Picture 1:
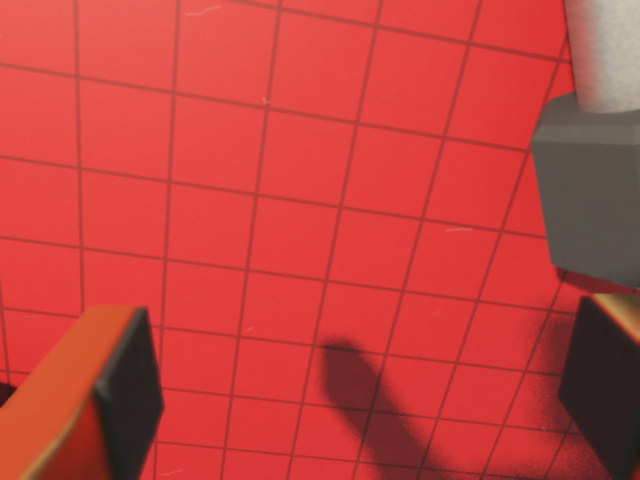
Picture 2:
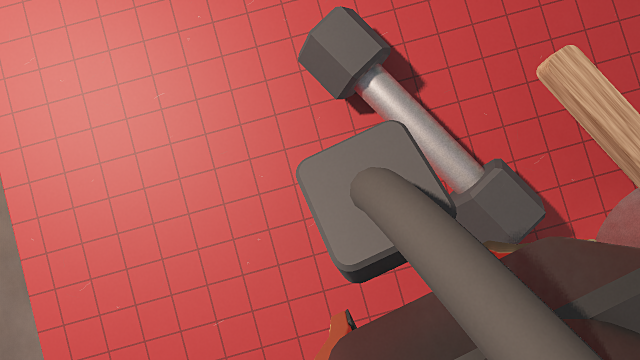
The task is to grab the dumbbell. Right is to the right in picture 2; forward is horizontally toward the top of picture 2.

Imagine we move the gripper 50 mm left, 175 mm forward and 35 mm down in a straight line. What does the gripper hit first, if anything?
Nothing
